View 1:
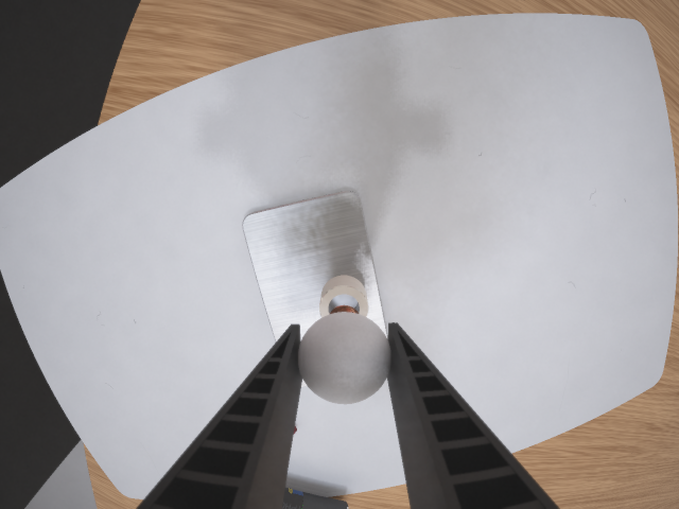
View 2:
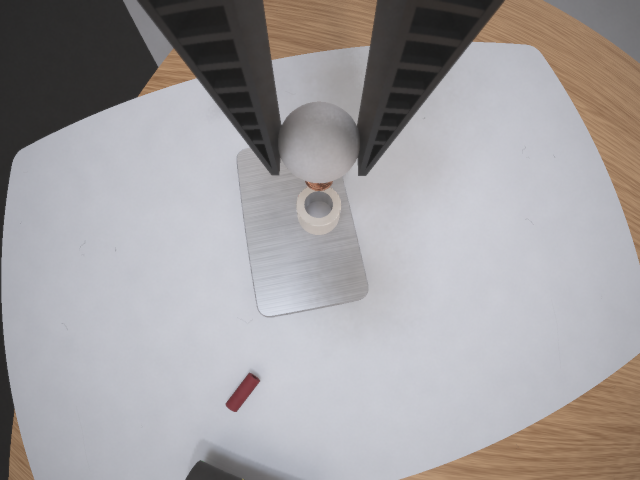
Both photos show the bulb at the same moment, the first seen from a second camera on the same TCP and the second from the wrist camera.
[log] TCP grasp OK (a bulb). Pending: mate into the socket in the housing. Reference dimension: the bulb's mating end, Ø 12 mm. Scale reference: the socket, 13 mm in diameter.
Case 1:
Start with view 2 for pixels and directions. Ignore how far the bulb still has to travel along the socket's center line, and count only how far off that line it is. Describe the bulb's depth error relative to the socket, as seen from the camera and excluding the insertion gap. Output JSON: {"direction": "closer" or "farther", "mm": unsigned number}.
{"direction": "farther", "mm": 3.8}
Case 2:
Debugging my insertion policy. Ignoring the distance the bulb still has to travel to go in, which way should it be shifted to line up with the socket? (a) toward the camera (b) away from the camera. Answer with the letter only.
a
